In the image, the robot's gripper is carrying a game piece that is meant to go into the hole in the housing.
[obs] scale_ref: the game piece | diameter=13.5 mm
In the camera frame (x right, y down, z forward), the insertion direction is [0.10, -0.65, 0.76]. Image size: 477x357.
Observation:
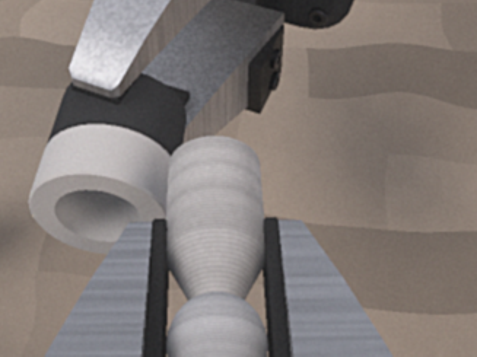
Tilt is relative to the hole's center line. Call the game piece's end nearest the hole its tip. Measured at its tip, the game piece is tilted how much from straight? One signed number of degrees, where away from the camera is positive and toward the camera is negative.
+4°
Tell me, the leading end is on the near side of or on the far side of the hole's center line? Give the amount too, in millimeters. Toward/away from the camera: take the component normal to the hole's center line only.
Near side, 22.7 mm
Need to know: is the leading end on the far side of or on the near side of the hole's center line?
Near side
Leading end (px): (214, 164)
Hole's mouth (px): (98, 216)
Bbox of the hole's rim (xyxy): [54, 189, 142, 241]
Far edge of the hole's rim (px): (95, 240)
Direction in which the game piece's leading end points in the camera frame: [-0.01, -0.61, 0.79]
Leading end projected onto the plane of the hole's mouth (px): (215, 152)
